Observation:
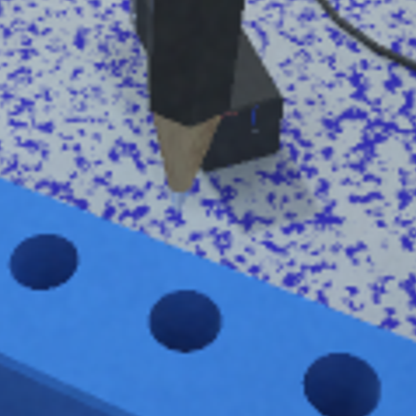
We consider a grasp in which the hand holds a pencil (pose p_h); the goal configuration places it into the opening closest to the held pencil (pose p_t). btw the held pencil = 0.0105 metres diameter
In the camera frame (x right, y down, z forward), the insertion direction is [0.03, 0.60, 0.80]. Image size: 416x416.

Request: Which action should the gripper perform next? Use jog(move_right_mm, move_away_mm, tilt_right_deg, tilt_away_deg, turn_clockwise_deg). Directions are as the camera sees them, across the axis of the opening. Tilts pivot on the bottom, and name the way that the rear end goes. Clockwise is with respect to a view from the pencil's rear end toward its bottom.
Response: jog(0.9, -0.1, -4, 1, 0)
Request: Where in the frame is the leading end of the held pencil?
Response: (177, 209)
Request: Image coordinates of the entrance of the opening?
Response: (185, 320)
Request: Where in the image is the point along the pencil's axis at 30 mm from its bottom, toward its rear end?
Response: (192, 35)
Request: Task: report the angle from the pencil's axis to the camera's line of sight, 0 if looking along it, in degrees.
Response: 38 deg
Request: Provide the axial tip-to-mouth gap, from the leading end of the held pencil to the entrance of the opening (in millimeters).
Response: 27.5 mm
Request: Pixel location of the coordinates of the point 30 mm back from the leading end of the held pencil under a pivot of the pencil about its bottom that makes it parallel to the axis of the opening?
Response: (174, 32)
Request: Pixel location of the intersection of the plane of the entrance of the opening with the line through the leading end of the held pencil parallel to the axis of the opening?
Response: (179, 320)
